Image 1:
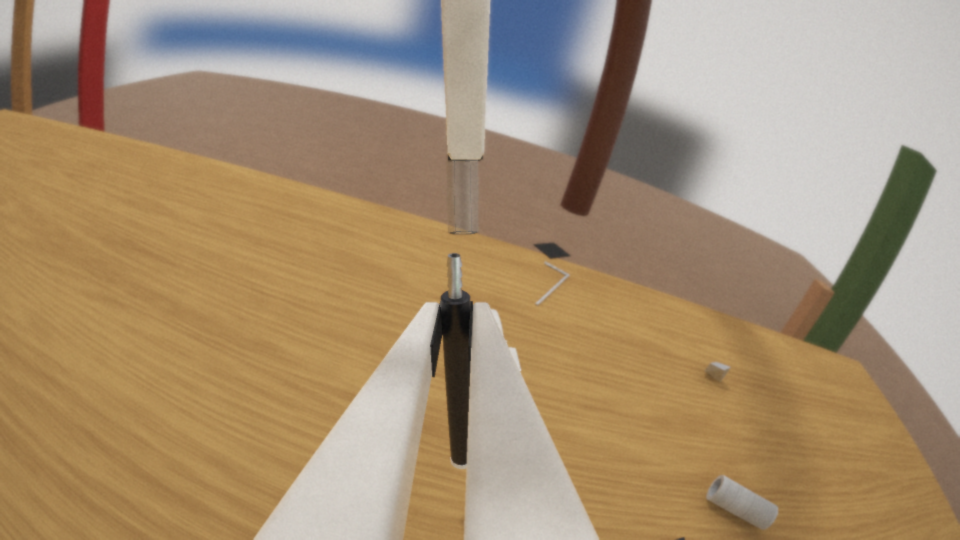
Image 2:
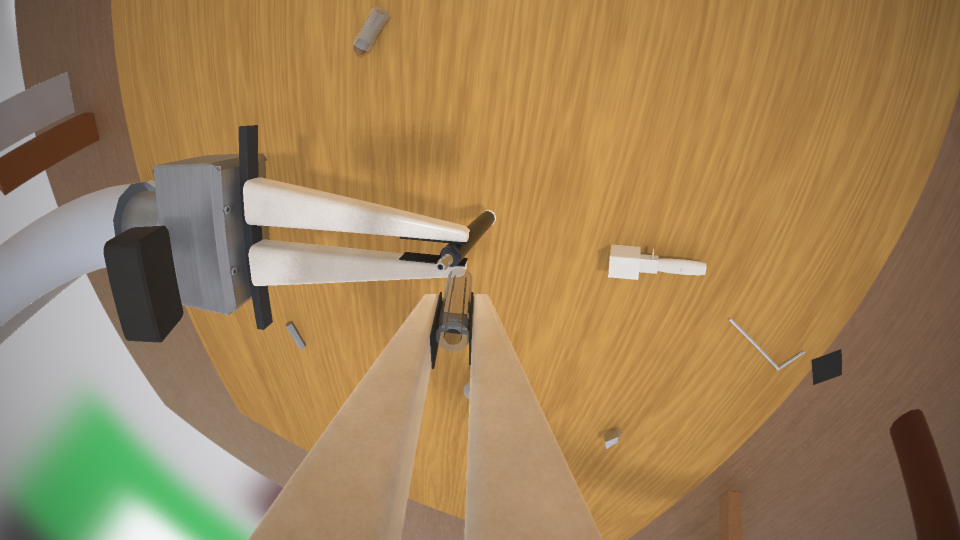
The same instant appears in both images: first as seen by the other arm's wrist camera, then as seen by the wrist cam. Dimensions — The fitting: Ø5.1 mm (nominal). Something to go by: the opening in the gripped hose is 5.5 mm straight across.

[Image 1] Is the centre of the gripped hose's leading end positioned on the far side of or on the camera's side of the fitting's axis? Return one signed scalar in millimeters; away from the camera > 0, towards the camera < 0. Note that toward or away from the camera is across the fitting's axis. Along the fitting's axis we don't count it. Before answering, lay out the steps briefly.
Image 1: leading end at (463, 232), fitting at (454, 255)
Image 2: leading end at (460, 279), fitting at (440, 267)
Let g be the gap along the axis, d the offset away from image 1's camera, and s the offset to the right in image 1
s ≈ 3.2 mm
In image 1 it looks 7.6 mm out along the axis: 0.92 g + 0.39 d - 0.01 s = 7.6
In image 2 it looks -1.9 mm out along the axis: 0.44 g - 0.6 d + 0.67 s = -1.9
Solving: g = 4.1 mm, d = 9.8 mm
=> 9.8
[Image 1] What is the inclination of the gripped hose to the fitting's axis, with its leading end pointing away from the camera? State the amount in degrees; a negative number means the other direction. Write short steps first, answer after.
Leading end at (463, 232)
20 mm back along its center line: (462, 173)
If it were straight, that would be at (462, 174)
The difference has a component of 2.7 px away from the camera
At about 0.62 px/mm, that's 2.7 / 0.62 = 4.4 mm
Its back end leans asin(4.4 / 20) = 13° that way, so its leading end points towards the camera
=> -13
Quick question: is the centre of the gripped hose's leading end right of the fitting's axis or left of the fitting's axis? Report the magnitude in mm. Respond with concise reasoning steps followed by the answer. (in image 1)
Leading end at (463, 232), fitting at (454, 255)
Gap along the axis ≈ 4.0 mm
Pushed straight on, it lands at (463, 243)
Its miss has a component of 9.7 px right
Scale that way ≈ 3.04 px/mm
Offset = 9.7 / 3.04 = 3.2 mm
=> Right, 3.2 mm
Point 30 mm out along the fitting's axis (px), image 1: (451, 161)
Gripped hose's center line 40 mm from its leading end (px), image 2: (454, 324)
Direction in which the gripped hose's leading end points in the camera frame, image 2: [0.00, -0.34, 0.94]
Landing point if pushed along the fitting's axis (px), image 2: (462, 276)
